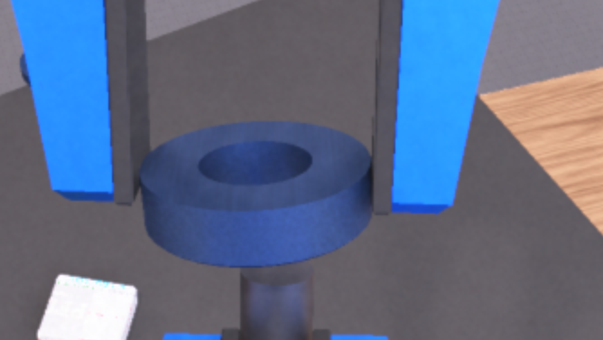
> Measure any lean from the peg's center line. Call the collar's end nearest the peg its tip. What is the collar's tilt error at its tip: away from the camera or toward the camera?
The tip is off by 2° away from the camera.

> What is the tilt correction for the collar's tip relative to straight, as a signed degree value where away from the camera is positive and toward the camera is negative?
-2°

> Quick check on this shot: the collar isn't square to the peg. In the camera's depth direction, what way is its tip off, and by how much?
Away from the camera, 2°

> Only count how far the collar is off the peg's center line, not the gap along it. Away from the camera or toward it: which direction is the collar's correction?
Away from the camera.

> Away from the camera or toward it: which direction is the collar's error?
Toward the camera.

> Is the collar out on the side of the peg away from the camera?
No

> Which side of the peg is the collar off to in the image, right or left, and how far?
Left, 2 mm

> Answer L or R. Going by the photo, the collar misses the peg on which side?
L

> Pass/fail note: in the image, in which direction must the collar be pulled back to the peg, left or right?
Right

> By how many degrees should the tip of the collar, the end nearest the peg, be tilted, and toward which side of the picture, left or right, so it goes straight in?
4° to the left
